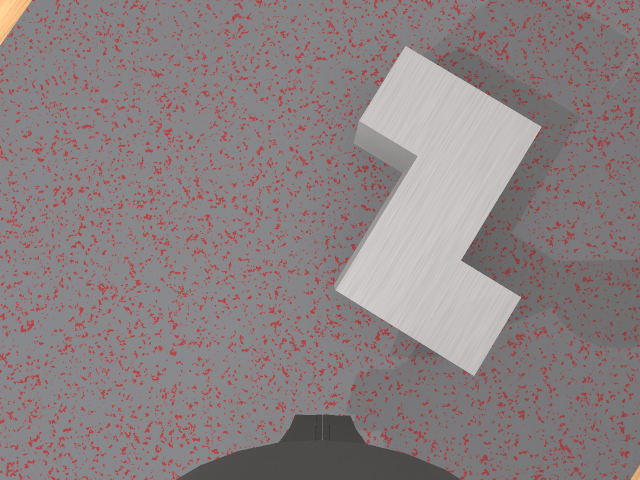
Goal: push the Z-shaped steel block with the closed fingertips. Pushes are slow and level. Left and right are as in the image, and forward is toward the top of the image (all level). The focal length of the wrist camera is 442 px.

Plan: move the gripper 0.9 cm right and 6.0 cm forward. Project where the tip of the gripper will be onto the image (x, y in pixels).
(352, 226)

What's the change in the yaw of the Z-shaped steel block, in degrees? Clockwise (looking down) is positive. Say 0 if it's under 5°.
20

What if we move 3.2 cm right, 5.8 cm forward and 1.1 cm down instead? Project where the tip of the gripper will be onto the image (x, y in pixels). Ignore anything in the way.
(420, 236)

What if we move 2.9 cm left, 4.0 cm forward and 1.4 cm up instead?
(212, 297)
